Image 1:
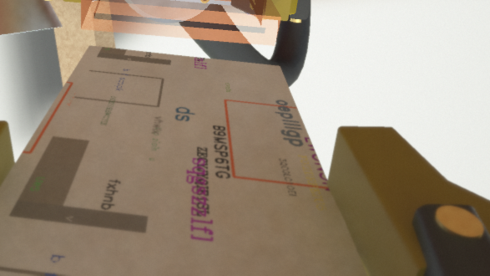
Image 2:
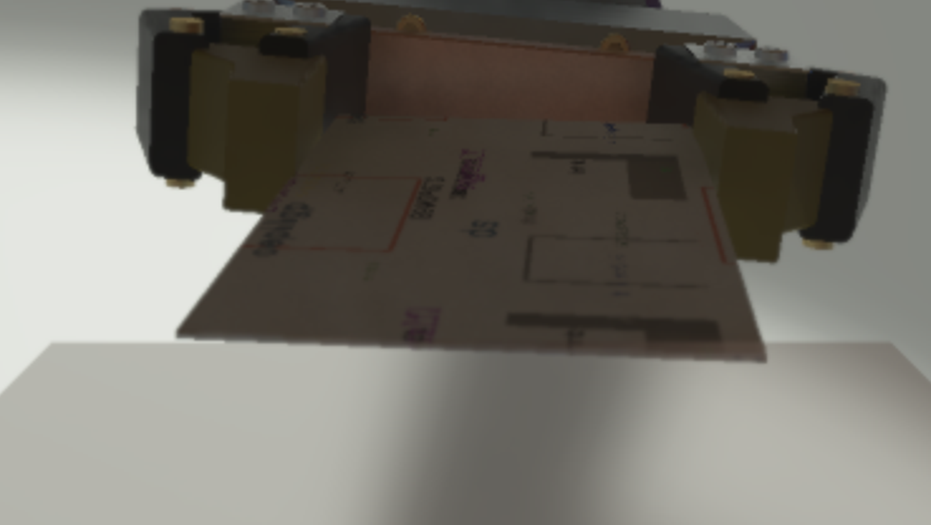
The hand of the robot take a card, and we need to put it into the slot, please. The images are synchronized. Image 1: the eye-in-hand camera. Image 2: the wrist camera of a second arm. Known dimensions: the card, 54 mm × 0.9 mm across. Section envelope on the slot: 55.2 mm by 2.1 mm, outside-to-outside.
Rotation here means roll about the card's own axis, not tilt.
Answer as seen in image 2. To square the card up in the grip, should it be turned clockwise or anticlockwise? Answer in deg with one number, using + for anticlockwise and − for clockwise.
-5
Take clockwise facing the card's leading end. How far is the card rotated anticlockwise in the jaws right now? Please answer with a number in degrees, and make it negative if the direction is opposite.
5
